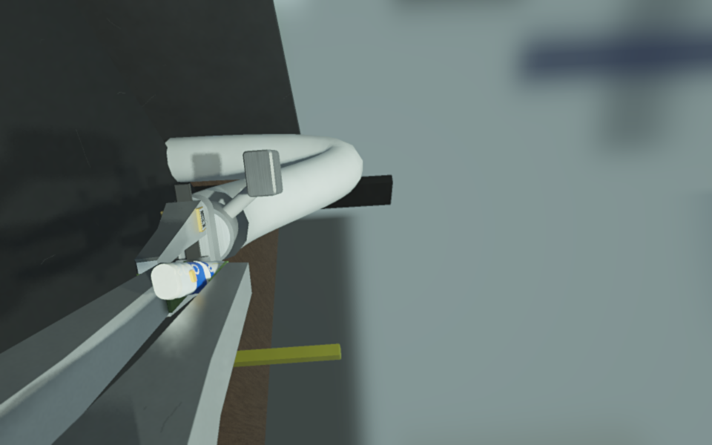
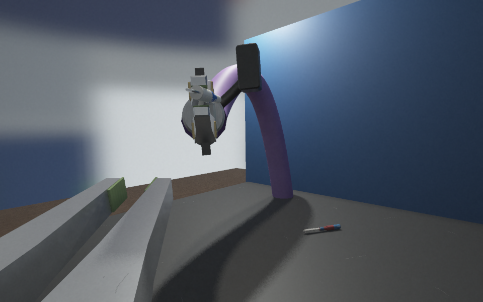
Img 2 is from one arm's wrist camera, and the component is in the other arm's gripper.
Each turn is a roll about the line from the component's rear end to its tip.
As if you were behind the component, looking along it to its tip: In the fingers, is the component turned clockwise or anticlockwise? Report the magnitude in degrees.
Anticlockwise, 16 degrees
